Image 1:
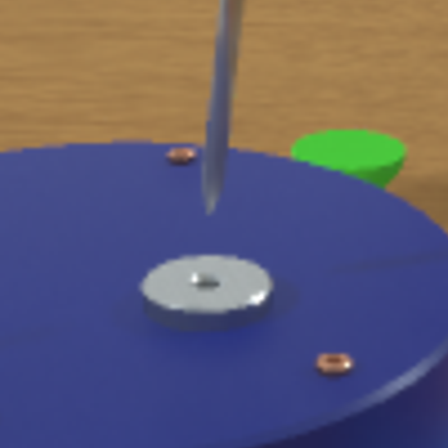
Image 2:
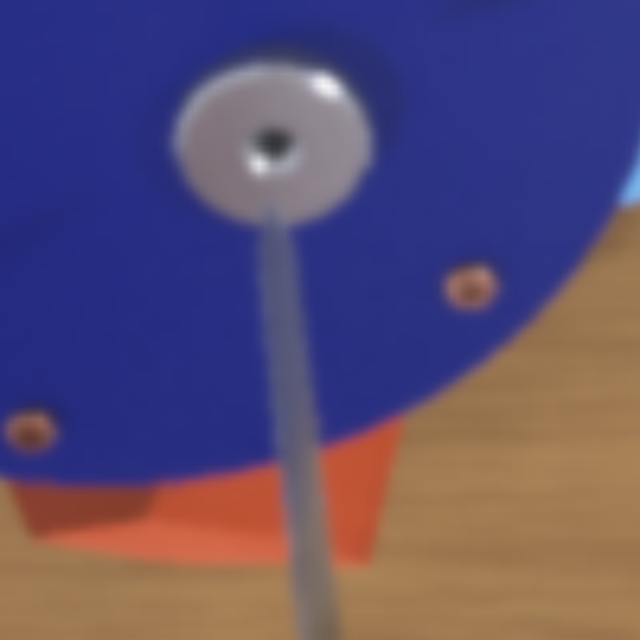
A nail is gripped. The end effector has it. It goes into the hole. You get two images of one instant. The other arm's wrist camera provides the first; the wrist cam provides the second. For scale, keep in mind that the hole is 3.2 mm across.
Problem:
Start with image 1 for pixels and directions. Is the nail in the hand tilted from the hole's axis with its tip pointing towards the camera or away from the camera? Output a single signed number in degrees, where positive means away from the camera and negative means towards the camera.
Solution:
11
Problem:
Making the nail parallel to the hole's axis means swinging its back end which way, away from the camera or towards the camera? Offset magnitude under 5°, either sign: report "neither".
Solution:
Away
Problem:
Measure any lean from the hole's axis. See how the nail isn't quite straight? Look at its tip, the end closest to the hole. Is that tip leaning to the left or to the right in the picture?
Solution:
Left
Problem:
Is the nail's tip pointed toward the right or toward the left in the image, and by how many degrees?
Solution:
Toward the left, 6°
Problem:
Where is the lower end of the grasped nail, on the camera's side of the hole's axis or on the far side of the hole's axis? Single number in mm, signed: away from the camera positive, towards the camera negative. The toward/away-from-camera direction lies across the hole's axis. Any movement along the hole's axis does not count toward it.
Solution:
1.8
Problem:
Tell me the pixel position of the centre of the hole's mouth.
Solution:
x=207, y=280
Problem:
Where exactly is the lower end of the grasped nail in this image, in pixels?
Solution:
x=209, y=214
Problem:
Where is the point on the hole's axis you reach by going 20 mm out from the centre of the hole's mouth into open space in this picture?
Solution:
x=203, y=121
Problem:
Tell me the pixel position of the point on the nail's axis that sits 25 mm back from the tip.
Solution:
x=229, y=26
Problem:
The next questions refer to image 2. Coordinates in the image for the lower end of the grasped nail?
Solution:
x=270, y=201
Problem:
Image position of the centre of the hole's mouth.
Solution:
x=272, y=150
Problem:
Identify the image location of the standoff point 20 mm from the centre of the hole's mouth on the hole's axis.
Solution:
x=261, y=349
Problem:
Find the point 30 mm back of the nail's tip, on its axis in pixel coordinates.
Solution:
x=316, y=611
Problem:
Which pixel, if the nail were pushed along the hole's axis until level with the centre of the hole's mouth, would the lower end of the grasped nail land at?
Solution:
x=274, y=131
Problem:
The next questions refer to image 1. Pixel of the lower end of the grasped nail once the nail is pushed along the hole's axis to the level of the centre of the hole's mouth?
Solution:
x=210, y=274
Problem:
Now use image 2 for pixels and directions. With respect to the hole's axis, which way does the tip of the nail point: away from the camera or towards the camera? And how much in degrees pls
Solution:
Towards, 10°
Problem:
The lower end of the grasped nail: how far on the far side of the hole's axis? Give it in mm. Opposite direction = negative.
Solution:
-1.8
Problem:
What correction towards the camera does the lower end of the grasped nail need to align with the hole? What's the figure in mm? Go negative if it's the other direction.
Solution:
-1.8
